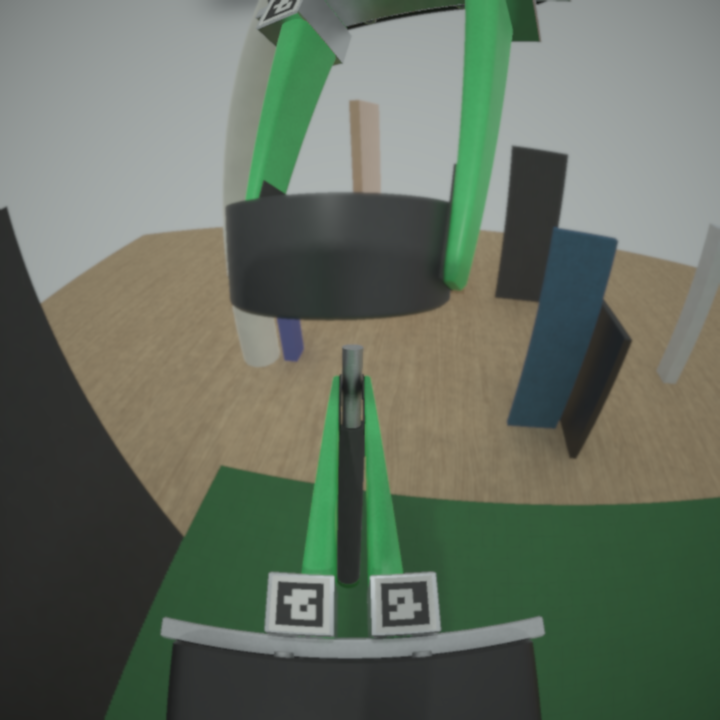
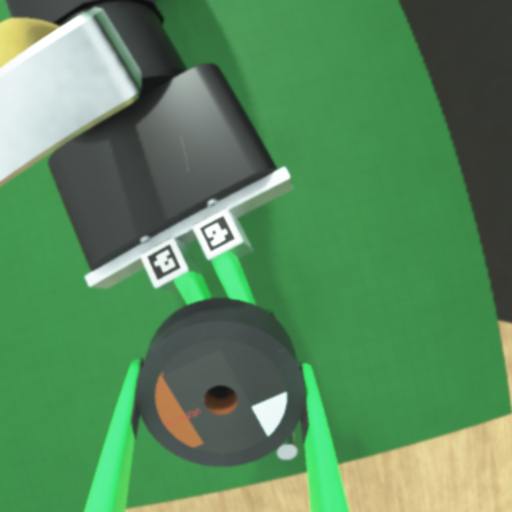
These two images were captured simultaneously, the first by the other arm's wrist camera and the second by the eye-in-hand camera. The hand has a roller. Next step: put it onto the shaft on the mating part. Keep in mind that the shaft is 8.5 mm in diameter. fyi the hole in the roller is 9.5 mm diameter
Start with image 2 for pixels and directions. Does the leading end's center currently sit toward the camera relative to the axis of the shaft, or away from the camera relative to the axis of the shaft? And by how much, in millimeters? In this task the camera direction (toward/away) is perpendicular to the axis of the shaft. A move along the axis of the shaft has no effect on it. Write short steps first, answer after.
Image 2: leading end at (221, 367), shaft at (287, 452)
Image 1: leading end at (340, 295), shaft at (352, 347)
Let g be the gap along the axis, d the offset away from image 2's camera, and s the offset to the right in image 2
s ≈ -20.8 mm
In image 2 it looks -28.9 mm out along the axis: 0.64 g + 0.76 d + 0.06 s = -28.9
In image 1 it looks 11.0 mm out along the axis: 0.97 g + 0.24 d + 0.1 s = 11.0
Solving: g = 28.4 mm, d = -60.3 mm
So: Toward, 60.3 mm
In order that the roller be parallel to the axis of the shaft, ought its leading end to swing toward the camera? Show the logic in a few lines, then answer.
If it were straight, the roller would be seen about 30° from end-on
It's seen about 27° from end-on
Its tail end leans 30 - 27 = 3° toward the camera, so its leading end points away from the camera
So: Yes
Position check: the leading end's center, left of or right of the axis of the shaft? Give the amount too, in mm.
Left, 20.8 mm
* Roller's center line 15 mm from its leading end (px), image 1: (339, 226)
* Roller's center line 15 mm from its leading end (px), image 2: (220, 391)
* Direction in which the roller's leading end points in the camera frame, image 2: [0.00, -0.39, 0.92]
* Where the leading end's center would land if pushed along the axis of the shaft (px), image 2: (222, 328)
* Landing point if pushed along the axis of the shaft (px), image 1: (338, 416)
